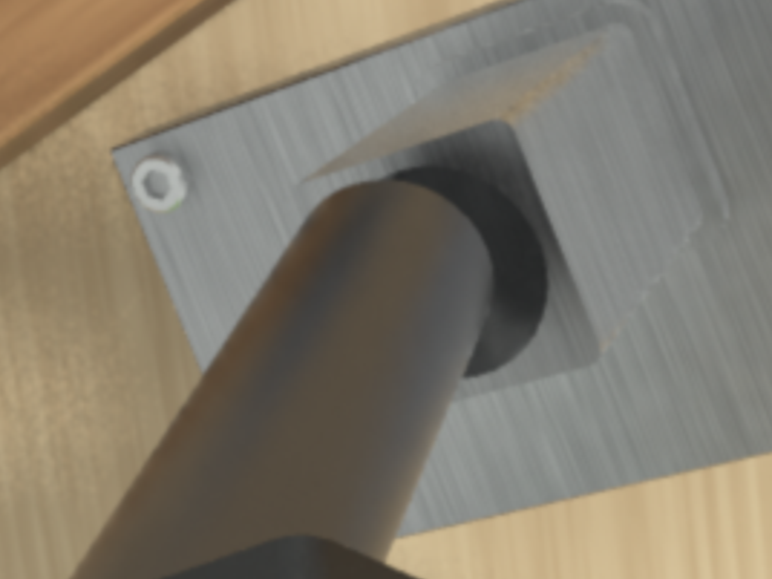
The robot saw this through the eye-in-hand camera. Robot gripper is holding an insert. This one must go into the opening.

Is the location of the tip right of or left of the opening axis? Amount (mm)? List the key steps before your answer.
Tip at (393, 270), opening at (439, 273)
Gap along the axis ≈ 7.8 mm
Pushed straight in, it lands at (424, 243)
Its miss has a component of 15.5 px left
Scale that way ≈ 11.35 px/mm
Offset = 15.5 / 11.35 = 1.4 mm
So: 1.4 mm left

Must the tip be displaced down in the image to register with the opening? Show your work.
Tip at (393, 270), opening at (439, 273)
Gap along the axis ≈ 7.8 mm
Pushed straight in, it lands at (424, 243)
Its miss has a component of 28.3 px up in the image
Scale that way ≈ 11.14 px/mm
Offset = 28.3 / 11.14 = 2.5 mm
So: Yes

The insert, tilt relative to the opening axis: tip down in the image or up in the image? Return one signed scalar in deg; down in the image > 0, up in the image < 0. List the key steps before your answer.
Tip at (393, 270)
30 mm back along its center line: (298, 450)
If it were straight, that would be at (245, 401)
The difference has a component of 41.3 px down in the image
At about 13.44 px/mm, that's 41.3 / 13.44 = 3.1 mm
Its back end leans asin(3.1 / 30) = 6° that way, so its tip points up in the image
So: -6

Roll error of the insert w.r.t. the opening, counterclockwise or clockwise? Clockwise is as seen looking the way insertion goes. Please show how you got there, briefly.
Across its tip, its midline runs from (346, 194) to (440, 346)
Matched to the opening, that would run from (355, 190) to (431, 349)
So it's rolled about 7° counterclockwise
So: Counterclockwise

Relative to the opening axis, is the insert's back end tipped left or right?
Right
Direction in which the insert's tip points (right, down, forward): [0.32, -0.35, 0.88]
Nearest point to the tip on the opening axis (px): (408, 302)
